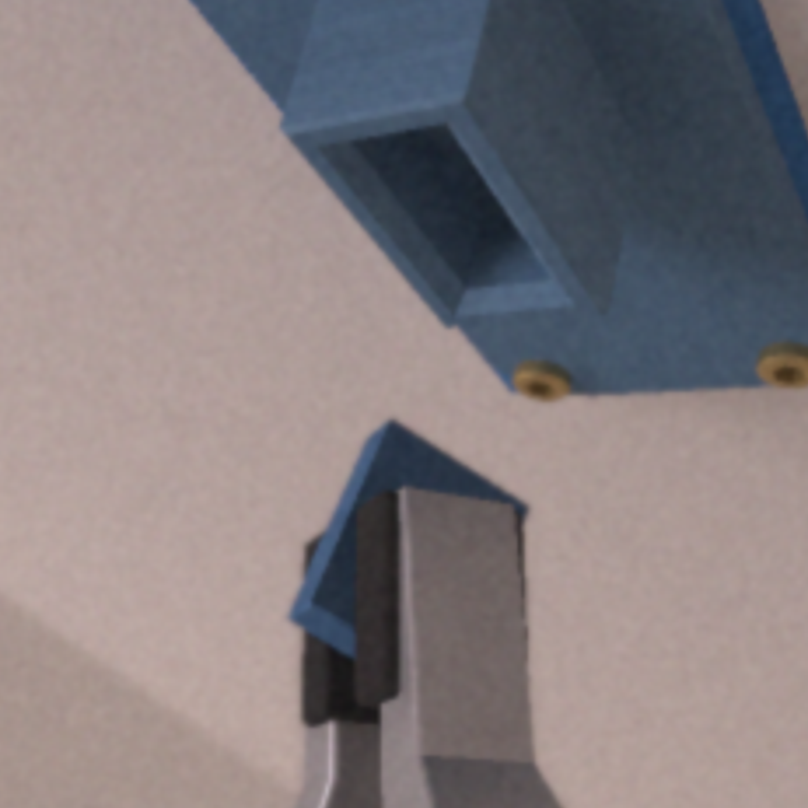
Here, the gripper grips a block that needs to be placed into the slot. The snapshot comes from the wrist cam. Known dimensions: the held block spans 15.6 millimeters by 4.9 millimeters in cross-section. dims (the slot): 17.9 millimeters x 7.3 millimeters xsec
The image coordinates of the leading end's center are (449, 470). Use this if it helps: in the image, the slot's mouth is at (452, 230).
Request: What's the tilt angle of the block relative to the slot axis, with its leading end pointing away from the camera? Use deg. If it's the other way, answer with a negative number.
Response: +9.7
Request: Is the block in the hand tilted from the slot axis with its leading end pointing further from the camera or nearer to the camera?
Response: further
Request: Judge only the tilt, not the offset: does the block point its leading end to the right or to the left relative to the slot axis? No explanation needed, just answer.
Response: right
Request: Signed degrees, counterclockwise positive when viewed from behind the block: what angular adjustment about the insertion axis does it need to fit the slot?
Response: -34.5
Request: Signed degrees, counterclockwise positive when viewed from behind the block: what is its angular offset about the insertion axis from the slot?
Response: +34.5
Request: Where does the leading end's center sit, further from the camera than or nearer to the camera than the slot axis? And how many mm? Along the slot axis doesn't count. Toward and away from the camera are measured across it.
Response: 32.7 mm further
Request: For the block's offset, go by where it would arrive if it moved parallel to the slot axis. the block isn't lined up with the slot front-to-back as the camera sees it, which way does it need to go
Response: forward, toward the camera
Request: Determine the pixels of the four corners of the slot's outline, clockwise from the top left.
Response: (345, 157), (441, 140), (549, 296), (462, 305)
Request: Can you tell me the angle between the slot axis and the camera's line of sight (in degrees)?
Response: 56.4
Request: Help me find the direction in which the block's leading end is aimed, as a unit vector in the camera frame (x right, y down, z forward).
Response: [0.33, -0.79, 0.51]
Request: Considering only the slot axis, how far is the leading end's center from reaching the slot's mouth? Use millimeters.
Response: 3.5 mm
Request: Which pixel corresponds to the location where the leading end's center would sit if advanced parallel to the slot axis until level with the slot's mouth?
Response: (457, 436)
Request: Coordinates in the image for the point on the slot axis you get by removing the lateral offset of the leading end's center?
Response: (442, 273)
